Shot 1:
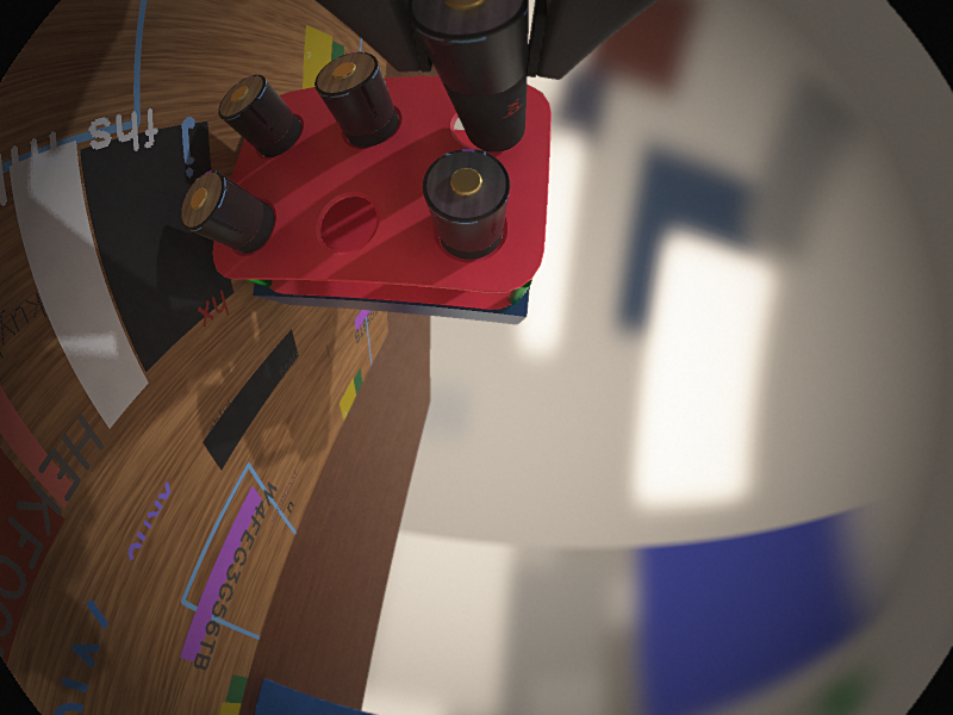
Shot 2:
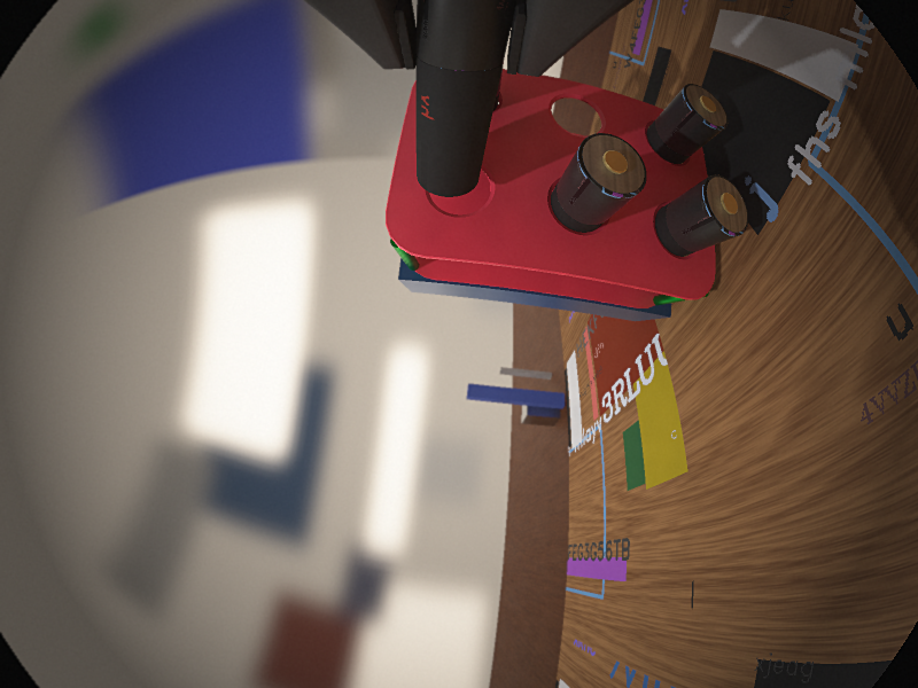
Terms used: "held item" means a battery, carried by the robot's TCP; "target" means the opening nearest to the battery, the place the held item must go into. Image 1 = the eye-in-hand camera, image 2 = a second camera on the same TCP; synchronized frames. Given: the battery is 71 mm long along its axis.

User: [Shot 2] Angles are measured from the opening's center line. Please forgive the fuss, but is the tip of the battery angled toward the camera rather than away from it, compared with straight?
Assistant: Yes

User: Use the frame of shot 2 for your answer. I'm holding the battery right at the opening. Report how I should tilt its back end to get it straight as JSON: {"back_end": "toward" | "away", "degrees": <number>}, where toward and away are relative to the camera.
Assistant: {"back_end": "toward", "degrees": 16}

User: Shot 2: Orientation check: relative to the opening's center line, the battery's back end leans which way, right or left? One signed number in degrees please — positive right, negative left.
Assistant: 7

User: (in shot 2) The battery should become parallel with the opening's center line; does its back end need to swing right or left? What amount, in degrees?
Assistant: 7° left

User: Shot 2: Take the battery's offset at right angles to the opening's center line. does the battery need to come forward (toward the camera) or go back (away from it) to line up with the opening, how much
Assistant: forward, 3 mm

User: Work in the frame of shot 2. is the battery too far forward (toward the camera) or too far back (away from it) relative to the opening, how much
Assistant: too far back, 3 mm

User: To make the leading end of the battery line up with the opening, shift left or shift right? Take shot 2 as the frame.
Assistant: Right

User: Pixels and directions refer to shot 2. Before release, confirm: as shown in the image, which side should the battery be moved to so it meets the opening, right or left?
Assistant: Right

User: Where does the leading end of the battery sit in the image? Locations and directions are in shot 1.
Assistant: (495, 126)

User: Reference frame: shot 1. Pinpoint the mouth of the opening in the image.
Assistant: (483, 125)

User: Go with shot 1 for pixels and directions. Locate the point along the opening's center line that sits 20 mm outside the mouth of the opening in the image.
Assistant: (483, 89)

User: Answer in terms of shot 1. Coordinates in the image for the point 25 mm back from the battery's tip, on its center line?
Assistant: (489, 96)

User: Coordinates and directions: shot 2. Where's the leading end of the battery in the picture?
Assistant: (447, 175)

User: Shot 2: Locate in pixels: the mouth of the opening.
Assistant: (460, 186)

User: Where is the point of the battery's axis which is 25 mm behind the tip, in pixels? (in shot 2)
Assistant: (453, 117)

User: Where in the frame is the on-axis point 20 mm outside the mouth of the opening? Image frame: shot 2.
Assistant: (459, 156)

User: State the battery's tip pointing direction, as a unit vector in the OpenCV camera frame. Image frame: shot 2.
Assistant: [-0.08, 0.24, 0.97]

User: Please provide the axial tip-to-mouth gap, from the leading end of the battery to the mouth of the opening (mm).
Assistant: 3

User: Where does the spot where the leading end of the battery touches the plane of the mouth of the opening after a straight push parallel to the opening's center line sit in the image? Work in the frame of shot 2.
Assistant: (448, 179)

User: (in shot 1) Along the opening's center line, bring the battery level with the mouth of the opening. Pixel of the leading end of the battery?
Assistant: (494, 130)

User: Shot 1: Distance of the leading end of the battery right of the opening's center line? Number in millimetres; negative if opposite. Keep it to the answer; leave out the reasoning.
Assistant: 4

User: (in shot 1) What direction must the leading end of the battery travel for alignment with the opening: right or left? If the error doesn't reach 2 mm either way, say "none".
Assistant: Left
